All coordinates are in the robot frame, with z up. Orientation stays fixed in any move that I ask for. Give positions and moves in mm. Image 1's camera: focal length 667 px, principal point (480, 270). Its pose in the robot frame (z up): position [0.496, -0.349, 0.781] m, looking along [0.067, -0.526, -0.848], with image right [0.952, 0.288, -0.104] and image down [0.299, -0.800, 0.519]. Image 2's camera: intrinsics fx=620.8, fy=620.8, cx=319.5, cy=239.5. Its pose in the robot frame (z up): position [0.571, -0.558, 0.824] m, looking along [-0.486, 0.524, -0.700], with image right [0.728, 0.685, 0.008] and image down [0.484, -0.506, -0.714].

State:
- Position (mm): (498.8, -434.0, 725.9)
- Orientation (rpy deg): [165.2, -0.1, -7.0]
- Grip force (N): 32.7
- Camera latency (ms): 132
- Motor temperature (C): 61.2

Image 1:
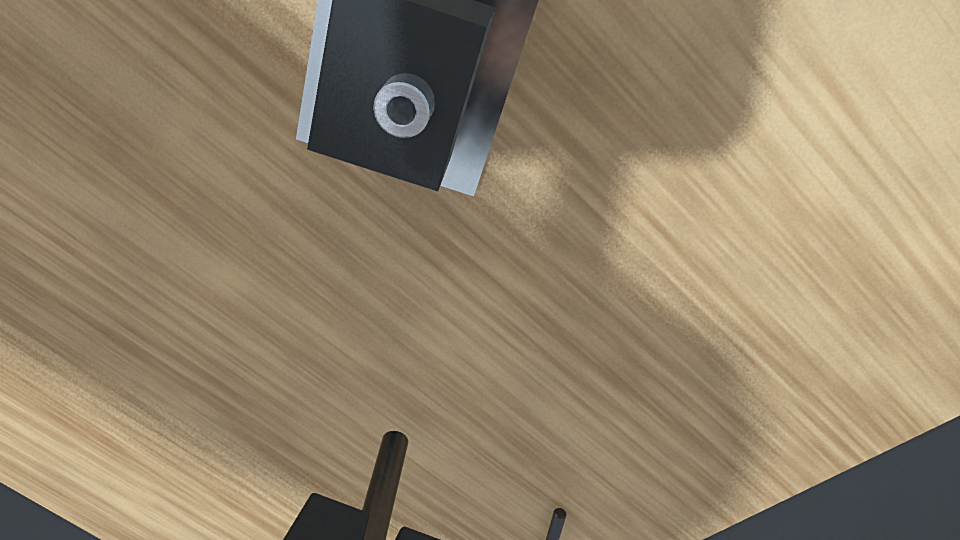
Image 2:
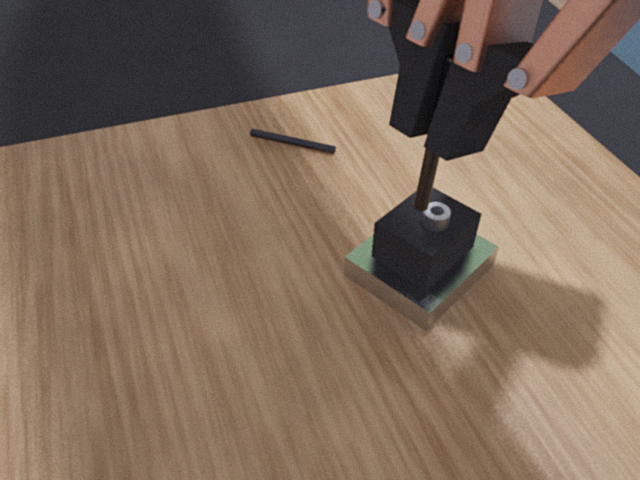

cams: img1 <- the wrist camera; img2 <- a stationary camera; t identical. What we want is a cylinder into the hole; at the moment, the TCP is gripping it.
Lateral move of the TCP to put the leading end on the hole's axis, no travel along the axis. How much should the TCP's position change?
(-16.9, 41.4, 0.0)

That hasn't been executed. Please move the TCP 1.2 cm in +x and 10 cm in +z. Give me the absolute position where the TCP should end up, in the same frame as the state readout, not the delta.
(510.8, -434.0, 825.9)

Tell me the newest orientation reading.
[165.2, -0.1, -7.0]
